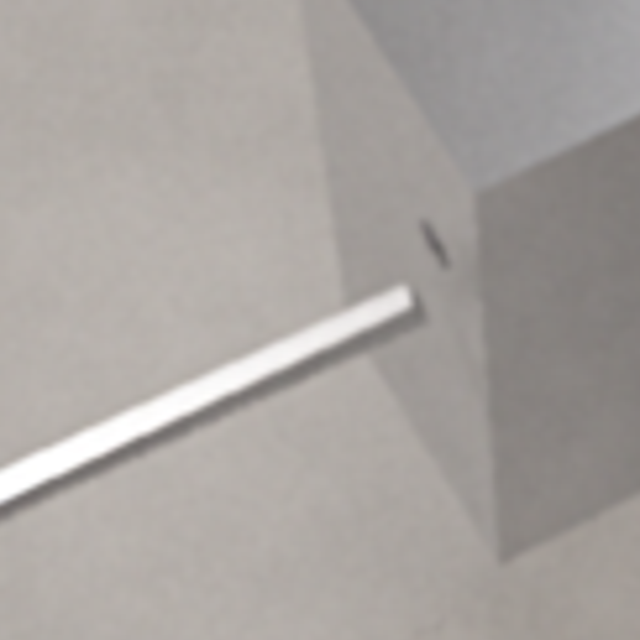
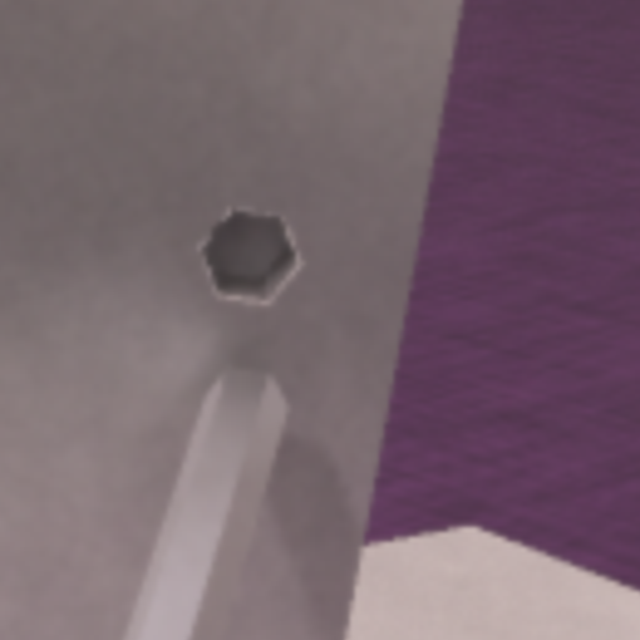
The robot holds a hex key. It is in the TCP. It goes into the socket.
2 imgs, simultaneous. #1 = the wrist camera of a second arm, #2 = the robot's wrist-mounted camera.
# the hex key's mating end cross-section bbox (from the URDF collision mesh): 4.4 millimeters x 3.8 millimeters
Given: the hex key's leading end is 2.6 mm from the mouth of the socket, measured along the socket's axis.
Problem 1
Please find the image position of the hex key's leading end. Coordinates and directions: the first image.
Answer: (418, 303)

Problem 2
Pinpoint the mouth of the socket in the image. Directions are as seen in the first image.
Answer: (435, 245)

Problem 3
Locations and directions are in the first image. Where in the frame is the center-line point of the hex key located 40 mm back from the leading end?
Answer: (28, 485)

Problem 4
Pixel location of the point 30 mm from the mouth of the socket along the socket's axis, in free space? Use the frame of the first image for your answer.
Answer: (130, 393)

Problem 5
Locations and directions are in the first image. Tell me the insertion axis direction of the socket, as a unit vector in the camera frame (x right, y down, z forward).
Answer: [0.87, -0.45, 0.21]

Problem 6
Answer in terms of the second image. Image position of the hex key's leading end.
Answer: (247, 398)

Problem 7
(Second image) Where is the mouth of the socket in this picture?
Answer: (250, 256)

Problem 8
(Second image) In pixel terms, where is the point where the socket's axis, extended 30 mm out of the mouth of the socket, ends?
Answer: (299, 407)

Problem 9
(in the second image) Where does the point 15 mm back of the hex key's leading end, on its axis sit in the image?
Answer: (199, 557)

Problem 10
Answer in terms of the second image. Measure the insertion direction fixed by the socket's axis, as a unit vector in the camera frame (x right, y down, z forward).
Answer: [-0.07, -0.31, 0.95]

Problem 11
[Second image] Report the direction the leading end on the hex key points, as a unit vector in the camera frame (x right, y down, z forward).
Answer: [0.15, -0.55, 0.82]

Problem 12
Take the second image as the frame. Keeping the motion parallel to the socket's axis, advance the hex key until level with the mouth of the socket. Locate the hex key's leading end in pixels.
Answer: (244, 386)

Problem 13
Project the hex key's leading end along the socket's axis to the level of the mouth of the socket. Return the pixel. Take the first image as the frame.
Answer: (443, 291)

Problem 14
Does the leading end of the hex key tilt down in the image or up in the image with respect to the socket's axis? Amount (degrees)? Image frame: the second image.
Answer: up, 15.5°

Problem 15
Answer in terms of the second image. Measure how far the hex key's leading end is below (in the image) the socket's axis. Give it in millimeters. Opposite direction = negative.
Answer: 7.0

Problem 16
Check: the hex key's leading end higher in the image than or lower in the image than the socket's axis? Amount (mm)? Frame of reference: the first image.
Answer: lower, 4.0 mm

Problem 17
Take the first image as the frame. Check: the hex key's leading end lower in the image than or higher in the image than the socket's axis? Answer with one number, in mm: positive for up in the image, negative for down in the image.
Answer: -4.0
